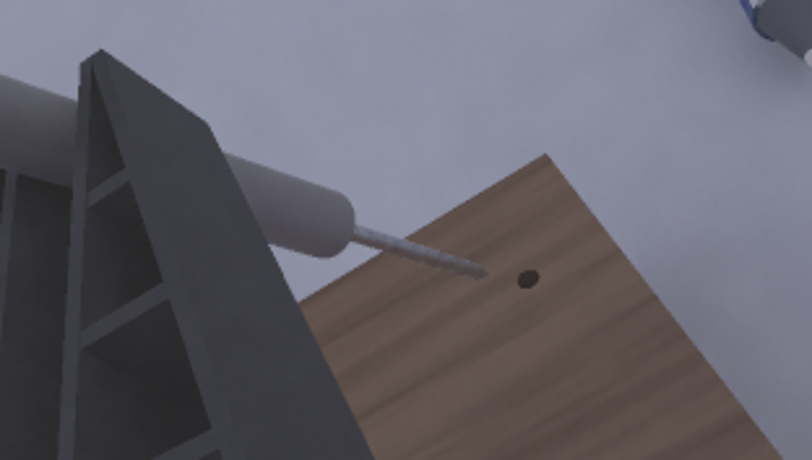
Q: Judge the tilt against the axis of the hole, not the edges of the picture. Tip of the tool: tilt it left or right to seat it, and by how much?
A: Left by 18.0°
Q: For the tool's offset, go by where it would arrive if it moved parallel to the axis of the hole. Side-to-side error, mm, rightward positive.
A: -4.3 mm
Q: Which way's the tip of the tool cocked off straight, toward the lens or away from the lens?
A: Away
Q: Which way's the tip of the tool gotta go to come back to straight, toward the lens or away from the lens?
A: Toward
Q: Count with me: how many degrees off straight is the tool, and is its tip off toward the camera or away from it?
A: 20.3 degrees, away from the camera.
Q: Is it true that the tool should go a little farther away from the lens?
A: Yes
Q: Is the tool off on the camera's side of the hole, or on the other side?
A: the camera's side
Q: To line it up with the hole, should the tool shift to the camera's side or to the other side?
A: the other side
